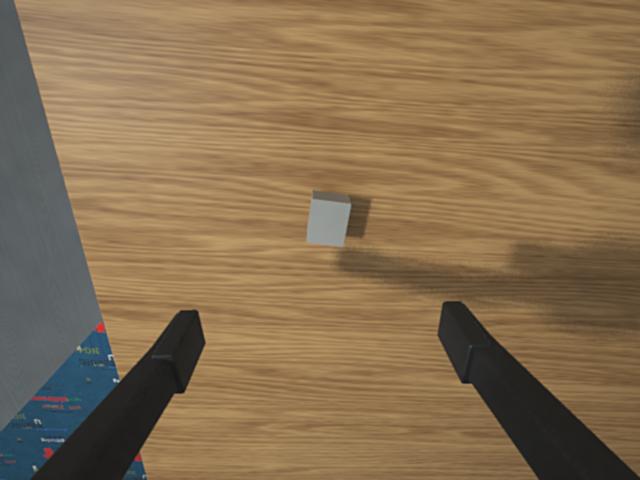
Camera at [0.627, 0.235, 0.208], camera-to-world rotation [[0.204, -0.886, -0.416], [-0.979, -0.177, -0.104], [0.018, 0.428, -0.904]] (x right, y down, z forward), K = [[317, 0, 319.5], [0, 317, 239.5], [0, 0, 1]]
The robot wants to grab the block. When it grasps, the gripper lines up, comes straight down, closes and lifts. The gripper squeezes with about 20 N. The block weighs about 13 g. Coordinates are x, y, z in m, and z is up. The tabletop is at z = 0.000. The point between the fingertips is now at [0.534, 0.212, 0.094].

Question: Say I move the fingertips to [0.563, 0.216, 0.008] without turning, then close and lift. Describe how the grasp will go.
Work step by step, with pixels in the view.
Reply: Open fingertips: [240, 203] and [403, 198]
Their height above the table: 0.008 m
Way in: clear.
The fingers overlap it by 0.012 m from their tips.
Width at the pads: 0.025 m
Once gripped, the pads press on it head-on.
Weight: about 13 g
Center of mass: [327, 218], 0.011 m horizontally from the middle of where it's gripped
The pads can hold that.
Answer: It's held firmly, and lifts cleanly.
